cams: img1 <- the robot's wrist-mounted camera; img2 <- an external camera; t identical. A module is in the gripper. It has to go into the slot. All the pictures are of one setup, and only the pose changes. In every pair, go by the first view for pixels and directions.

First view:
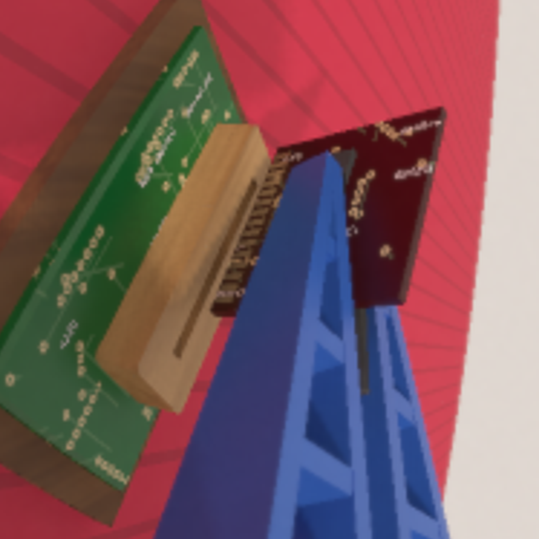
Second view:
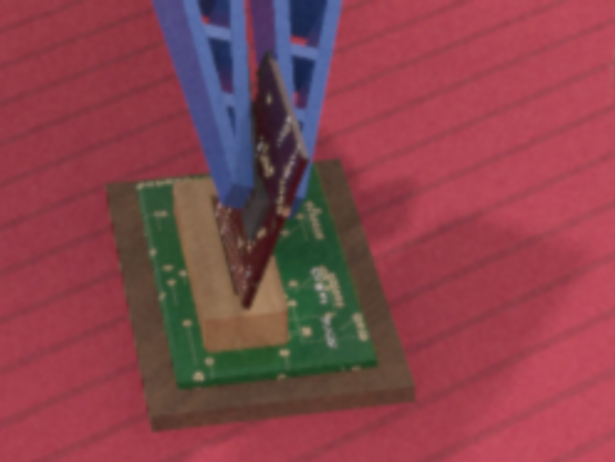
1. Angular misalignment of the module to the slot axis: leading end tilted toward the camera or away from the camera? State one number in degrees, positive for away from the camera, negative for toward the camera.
17
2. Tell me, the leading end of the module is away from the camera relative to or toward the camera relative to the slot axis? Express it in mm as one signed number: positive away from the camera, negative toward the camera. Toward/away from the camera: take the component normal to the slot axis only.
4.6
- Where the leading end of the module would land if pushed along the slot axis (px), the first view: [236, 225]
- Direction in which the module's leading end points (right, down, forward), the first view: [-0.81, 0.21, 0.54]

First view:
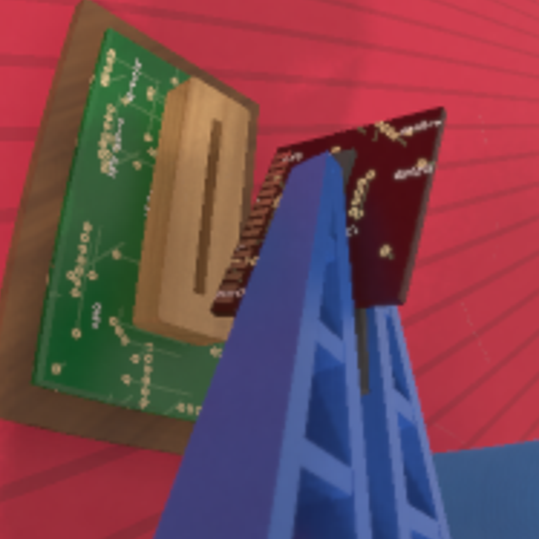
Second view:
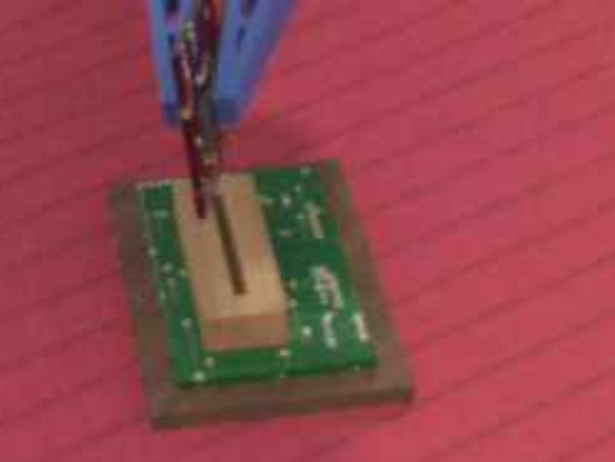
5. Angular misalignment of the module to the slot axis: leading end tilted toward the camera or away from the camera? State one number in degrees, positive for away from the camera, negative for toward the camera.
-1
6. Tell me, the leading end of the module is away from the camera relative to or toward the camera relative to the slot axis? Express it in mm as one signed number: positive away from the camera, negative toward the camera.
-3.5
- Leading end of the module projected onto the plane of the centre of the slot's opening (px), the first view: [208, 241]
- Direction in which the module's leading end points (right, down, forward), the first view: [-0.81, 0.21, 0.54]

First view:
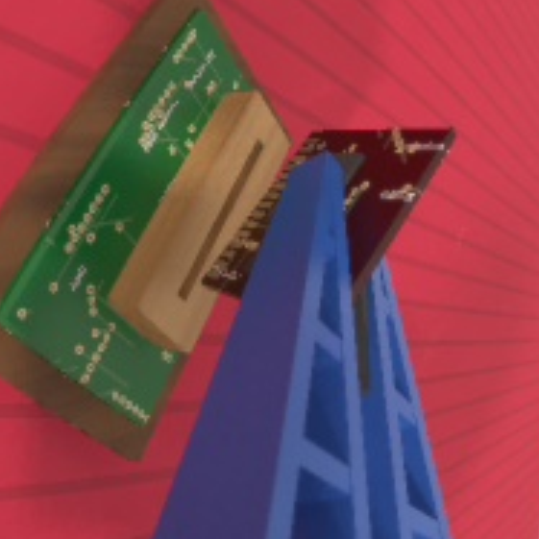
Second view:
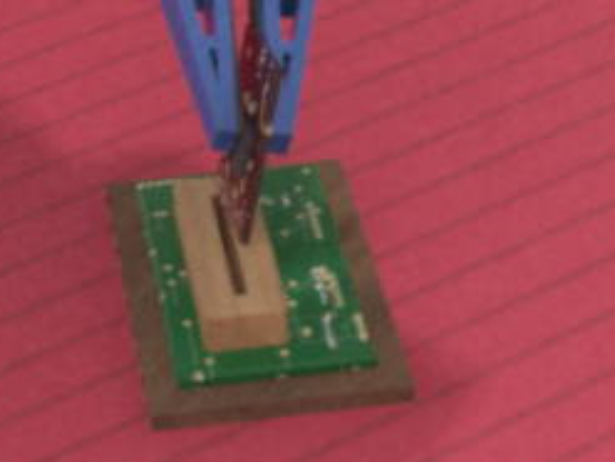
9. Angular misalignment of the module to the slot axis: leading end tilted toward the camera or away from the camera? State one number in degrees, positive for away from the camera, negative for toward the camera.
21
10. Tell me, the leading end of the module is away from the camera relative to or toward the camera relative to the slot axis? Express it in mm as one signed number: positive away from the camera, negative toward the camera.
0.9
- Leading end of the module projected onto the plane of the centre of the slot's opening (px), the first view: [227, 204]
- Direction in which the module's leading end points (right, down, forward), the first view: [-0.64, 0.01, 0.77]

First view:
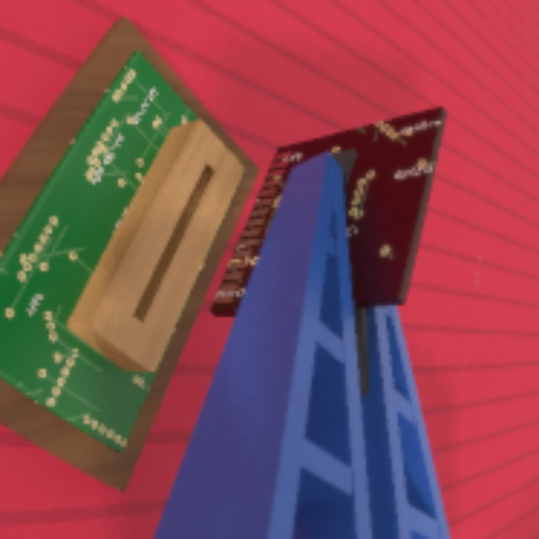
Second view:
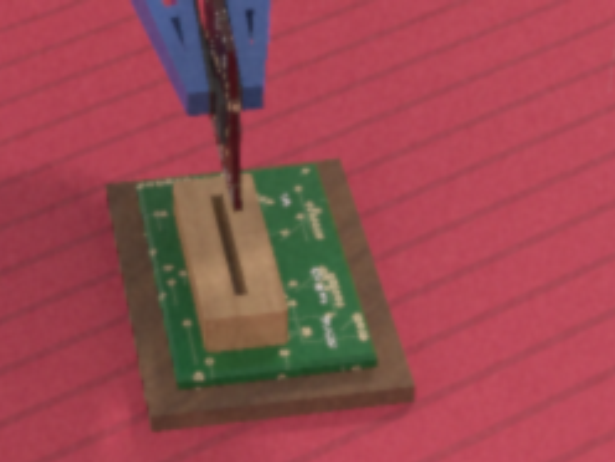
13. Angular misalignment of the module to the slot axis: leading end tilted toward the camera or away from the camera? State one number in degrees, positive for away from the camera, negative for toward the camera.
0
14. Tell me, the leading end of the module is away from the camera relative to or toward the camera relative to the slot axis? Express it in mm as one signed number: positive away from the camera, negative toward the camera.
0.0
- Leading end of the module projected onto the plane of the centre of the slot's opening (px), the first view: [176, 238]
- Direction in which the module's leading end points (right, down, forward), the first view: [-0.81, 0.21, 0.54]

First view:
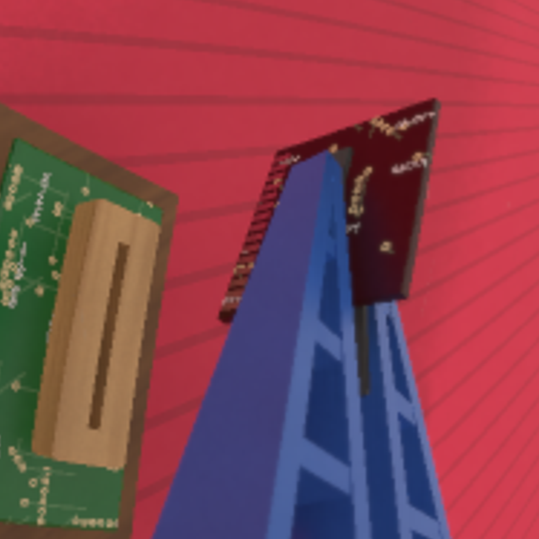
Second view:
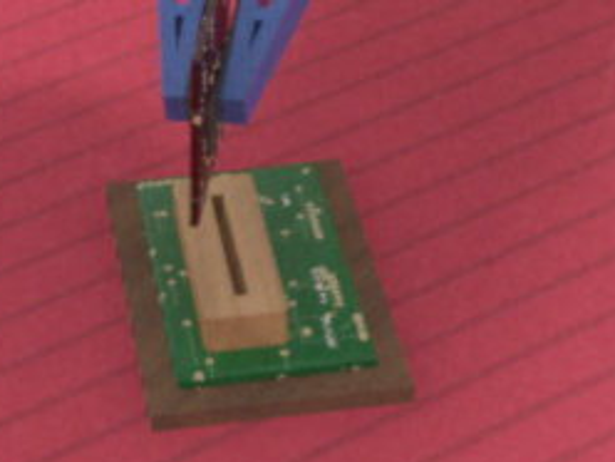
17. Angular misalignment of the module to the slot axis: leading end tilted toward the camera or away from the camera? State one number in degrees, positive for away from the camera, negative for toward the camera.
2
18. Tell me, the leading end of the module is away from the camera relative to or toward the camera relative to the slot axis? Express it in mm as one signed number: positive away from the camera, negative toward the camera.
10.5
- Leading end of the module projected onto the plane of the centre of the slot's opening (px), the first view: [146, 248]
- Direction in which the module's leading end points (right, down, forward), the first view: [-0.79, 0.27, 0.56]
